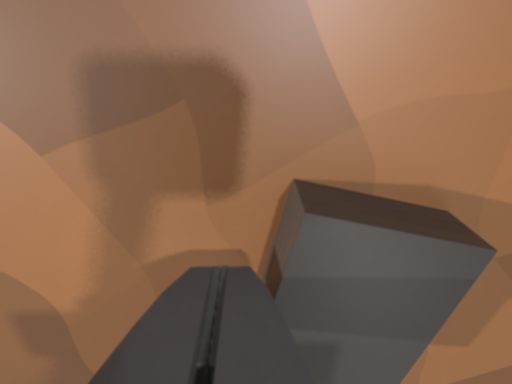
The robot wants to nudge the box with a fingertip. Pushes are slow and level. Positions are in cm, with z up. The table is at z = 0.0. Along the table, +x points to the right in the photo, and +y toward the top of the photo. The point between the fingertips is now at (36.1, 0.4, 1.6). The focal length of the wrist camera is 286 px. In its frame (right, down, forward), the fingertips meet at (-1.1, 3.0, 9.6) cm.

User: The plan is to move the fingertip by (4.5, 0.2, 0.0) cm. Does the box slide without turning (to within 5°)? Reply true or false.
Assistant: false

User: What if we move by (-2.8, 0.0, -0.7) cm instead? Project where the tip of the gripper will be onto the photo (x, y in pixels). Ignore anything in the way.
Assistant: (144, 268)

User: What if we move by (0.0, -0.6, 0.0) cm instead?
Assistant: (223, 294)

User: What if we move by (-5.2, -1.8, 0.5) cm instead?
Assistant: (70, 333)

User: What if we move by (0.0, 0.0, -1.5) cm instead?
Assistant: (225, 252)

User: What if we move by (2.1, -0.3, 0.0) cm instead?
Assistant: (283, 286)

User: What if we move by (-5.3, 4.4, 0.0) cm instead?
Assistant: (13, 154)
